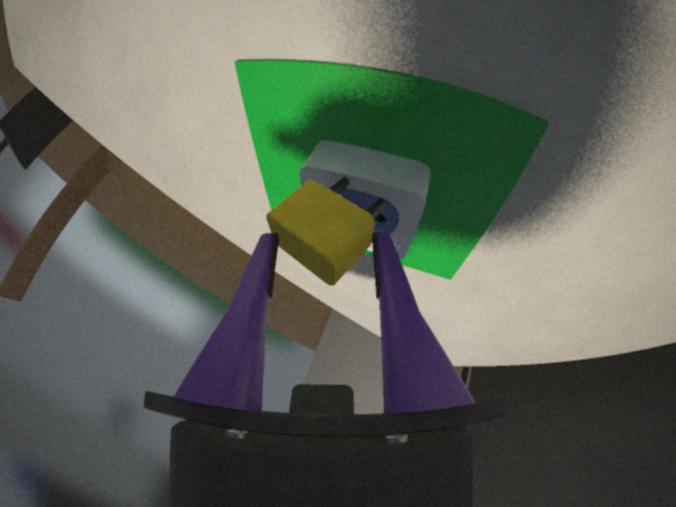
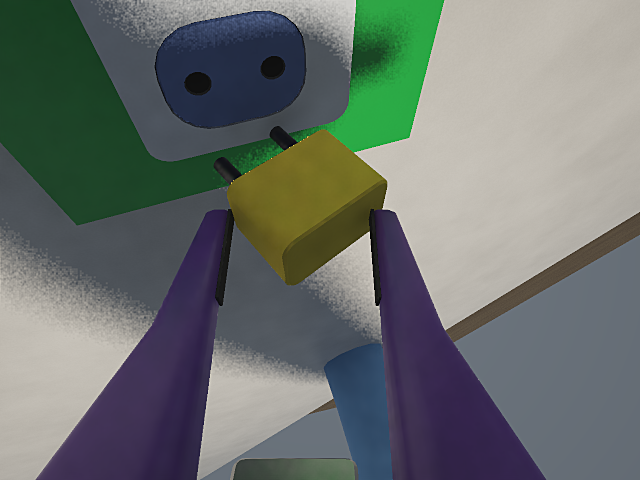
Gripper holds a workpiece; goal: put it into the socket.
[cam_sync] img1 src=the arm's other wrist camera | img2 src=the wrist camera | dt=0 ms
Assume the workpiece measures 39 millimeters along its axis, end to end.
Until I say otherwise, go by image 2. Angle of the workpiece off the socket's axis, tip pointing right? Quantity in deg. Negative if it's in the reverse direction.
-20
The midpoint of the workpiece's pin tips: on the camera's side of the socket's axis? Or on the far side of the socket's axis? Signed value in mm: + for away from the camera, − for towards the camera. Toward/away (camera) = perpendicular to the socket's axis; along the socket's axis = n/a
19.7
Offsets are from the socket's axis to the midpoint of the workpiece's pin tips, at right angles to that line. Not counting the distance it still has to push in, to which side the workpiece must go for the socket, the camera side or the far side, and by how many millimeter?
To the camera side, 19.7 mm.
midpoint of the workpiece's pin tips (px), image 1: [364, 190]
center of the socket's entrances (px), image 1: [361, 213]
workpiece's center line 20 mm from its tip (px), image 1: [333, 218]
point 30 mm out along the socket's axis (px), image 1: [341, 264]
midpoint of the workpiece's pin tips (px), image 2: [247, 146]
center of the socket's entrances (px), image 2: [236, 75]
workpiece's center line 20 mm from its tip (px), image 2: [290, 188]
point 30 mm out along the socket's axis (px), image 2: [268, 160]
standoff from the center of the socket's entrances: 4.0 mm
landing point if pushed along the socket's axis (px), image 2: [244, 137]
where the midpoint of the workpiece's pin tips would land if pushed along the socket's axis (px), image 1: [366, 184]
